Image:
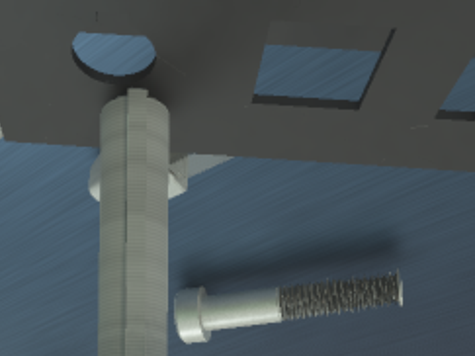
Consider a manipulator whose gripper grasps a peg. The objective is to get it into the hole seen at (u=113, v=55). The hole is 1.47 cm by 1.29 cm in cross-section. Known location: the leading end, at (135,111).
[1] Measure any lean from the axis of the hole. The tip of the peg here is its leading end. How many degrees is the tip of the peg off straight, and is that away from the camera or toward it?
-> 5°, toward the camera

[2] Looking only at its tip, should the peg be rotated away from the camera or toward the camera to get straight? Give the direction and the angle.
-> Away from the camera, 5°

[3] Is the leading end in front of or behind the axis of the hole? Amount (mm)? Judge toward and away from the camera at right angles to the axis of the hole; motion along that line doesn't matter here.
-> behind, 11.7 mm

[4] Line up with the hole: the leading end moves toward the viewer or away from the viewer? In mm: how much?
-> toward, 11.7 mm

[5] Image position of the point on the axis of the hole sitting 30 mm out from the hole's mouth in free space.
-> (99,240)

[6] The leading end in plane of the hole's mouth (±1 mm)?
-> yes

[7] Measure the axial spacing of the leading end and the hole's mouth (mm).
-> 0.7 mm

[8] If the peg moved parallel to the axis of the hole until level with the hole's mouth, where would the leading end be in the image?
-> (135,108)
